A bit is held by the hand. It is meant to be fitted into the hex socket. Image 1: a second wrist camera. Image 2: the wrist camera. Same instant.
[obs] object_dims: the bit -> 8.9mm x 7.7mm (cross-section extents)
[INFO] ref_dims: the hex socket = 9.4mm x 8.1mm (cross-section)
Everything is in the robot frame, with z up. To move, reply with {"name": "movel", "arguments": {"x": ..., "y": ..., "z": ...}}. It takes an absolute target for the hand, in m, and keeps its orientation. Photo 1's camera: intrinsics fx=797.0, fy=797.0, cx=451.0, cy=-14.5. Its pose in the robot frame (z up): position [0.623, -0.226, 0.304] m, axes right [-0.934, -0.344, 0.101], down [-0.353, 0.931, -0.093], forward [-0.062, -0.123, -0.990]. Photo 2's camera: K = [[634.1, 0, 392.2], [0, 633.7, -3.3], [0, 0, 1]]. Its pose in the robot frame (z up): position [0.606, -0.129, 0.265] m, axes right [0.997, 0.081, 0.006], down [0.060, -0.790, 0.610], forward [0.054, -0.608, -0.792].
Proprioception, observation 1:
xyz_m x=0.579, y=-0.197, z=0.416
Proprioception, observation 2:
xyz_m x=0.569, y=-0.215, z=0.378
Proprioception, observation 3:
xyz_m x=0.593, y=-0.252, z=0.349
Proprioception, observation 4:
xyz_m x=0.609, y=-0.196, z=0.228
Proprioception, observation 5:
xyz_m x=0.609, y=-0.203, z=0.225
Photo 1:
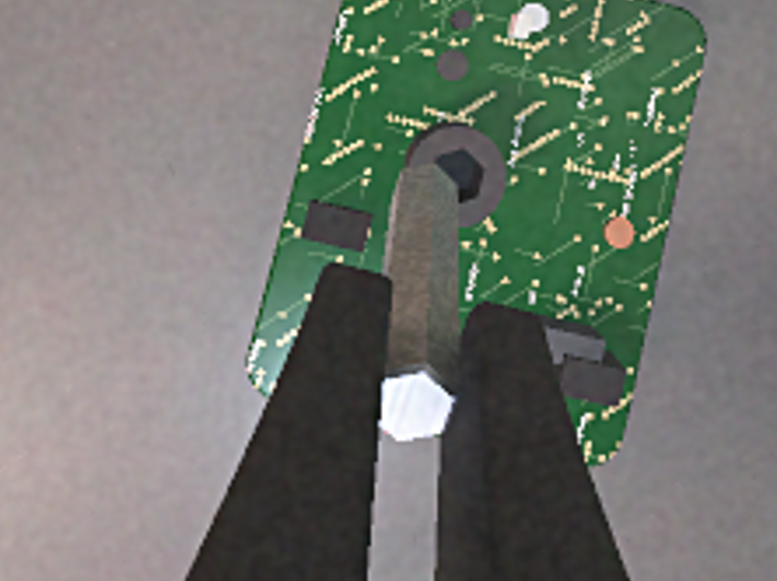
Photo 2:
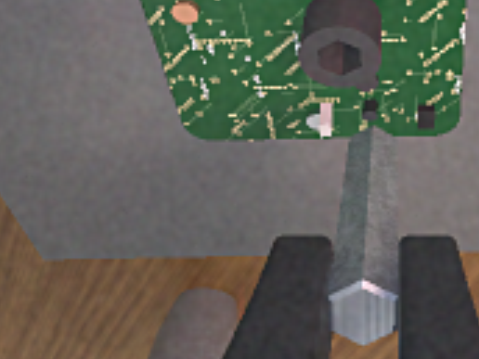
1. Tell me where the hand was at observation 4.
x=0.609, y=-0.196, z=0.228
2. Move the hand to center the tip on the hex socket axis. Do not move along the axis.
{"name": "movel", "arguments": {"x": 0.602, "y": -0.204, "z": 0.225}}
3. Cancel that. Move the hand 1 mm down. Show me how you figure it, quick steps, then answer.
Now at x=0.609, y=-0.203, z=0.225
Move by x=0.000, y=0.000, z=-0.001
x: 0.609 + 0.000 = 0.609
y: -0.203 + 0.000 = -0.203
z: 0.225 - 0.001 = 0.224
Final answer: {"name": "movel", "arguments": {"x": 0.609, "y": -0.203, "z": 0.224}}
